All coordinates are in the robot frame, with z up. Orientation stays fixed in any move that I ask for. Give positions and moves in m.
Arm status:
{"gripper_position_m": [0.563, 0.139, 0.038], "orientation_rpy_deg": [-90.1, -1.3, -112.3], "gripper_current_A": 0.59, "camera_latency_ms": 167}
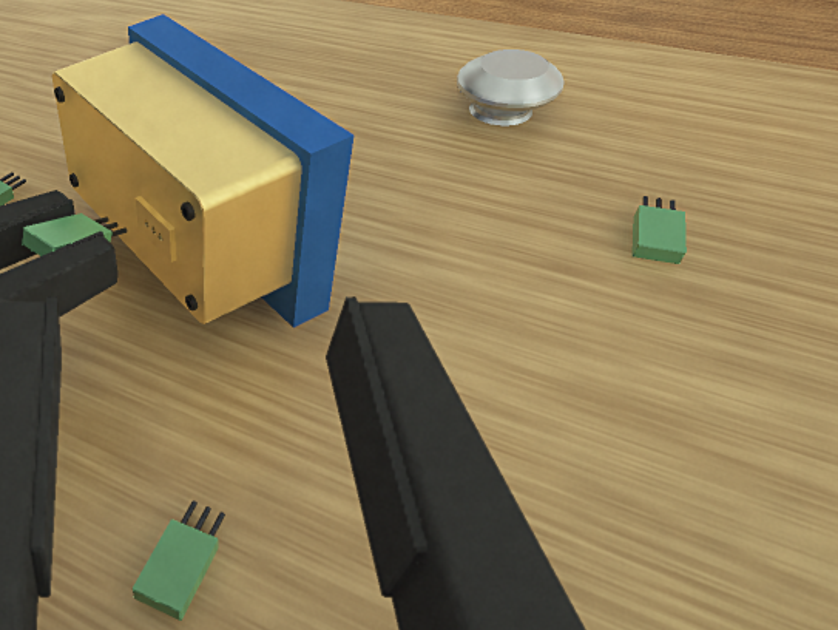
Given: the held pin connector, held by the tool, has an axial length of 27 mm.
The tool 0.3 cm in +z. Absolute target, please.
[0.563, 0.139, 0.041]
